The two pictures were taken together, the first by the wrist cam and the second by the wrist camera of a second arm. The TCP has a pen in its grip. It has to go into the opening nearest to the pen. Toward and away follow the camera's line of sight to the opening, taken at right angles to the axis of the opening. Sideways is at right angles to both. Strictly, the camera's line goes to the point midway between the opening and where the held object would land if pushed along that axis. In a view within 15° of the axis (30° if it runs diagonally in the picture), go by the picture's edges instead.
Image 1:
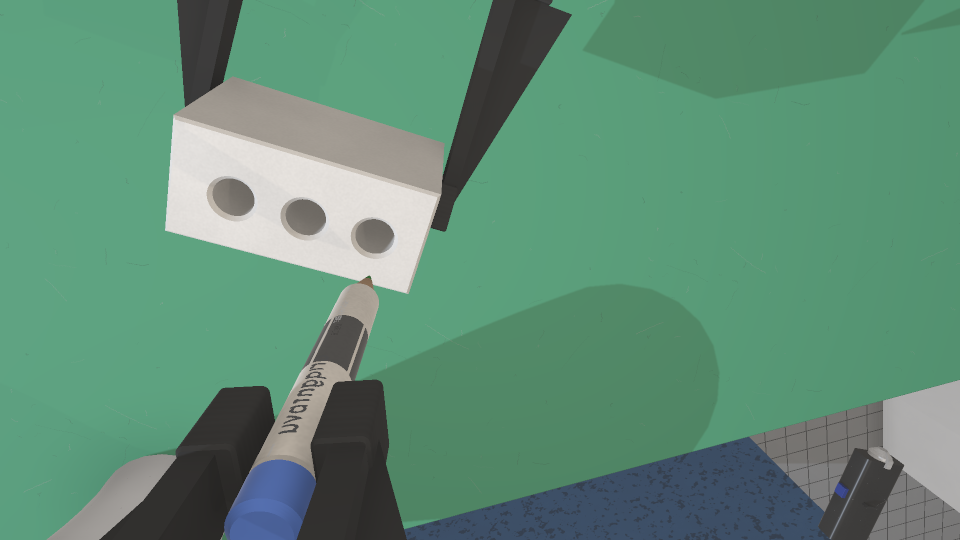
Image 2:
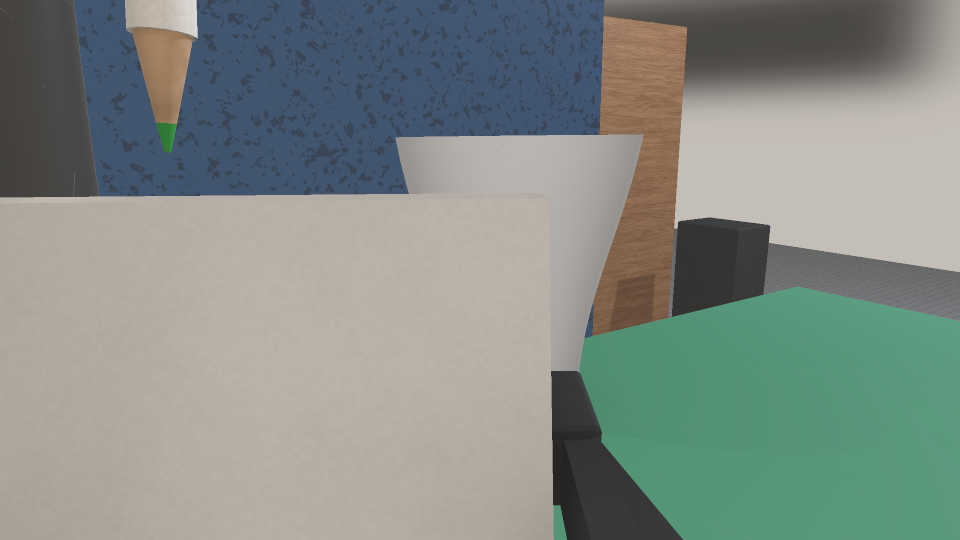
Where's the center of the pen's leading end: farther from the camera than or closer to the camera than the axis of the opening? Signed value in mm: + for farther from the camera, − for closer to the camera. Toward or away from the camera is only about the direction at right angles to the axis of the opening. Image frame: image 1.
+6.0
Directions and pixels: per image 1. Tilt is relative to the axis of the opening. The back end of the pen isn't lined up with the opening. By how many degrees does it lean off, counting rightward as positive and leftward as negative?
-3.0°
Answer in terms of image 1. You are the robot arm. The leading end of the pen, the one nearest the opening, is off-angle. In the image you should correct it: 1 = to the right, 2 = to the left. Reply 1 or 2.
2
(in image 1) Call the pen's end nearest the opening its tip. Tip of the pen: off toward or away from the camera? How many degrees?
Away, 11.2°
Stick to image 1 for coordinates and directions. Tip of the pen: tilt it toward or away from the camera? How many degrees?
Toward, 11.2°
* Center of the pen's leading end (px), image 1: (369, 277)
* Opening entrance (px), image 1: (374, 238)
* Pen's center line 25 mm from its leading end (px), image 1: (354, 314)
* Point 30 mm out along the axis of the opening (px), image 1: (358, 297)
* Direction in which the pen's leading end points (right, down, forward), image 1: [-0.04, -0.32, 0.95]
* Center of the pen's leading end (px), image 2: (167, 152)
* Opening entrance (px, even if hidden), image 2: (155, 215)
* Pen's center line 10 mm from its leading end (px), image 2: (165, 86)
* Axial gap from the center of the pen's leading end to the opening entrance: 10.8 mm
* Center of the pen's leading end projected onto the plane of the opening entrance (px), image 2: (167, 220)
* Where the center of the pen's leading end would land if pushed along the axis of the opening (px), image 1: (374, 257)
